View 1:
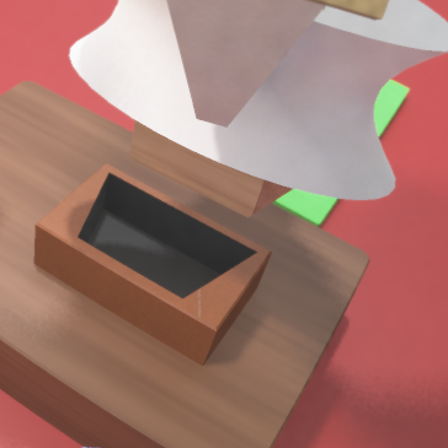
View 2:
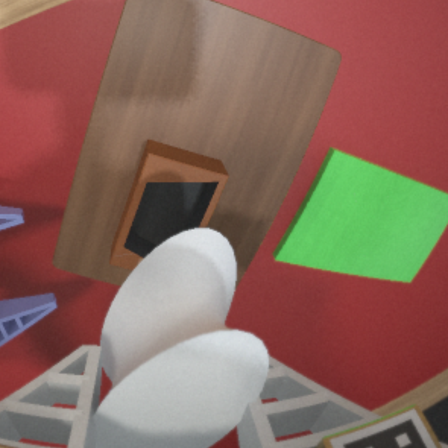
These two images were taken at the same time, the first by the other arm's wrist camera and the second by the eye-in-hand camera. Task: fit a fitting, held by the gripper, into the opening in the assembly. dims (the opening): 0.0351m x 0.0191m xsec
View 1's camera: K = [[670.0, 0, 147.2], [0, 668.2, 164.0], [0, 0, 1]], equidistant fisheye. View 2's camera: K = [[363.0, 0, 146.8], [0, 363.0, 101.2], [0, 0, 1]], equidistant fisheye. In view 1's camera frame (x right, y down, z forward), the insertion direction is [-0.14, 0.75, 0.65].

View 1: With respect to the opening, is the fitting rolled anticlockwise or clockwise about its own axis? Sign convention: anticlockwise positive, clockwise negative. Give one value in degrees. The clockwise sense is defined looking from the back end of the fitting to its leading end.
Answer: 1

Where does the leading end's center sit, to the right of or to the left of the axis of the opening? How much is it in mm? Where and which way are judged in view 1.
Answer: 6.4 mm right

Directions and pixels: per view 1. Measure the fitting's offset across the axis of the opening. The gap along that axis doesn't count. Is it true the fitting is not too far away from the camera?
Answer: Yes
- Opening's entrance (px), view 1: (156, 237)
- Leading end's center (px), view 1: (212, 161)
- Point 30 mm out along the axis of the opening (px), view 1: (184, 111)
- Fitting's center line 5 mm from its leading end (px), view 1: (218, 138)
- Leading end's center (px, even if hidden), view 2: (161, 296)
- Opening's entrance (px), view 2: (166, 224)
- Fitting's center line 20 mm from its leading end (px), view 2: (164, 359)
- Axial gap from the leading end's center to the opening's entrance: 23.3 mm
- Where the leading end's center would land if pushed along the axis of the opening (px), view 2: (158, 242)
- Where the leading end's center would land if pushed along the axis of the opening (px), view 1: (186, 254)

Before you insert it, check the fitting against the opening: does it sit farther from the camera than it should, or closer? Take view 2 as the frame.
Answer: Farther

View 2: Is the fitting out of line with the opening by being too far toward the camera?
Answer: No
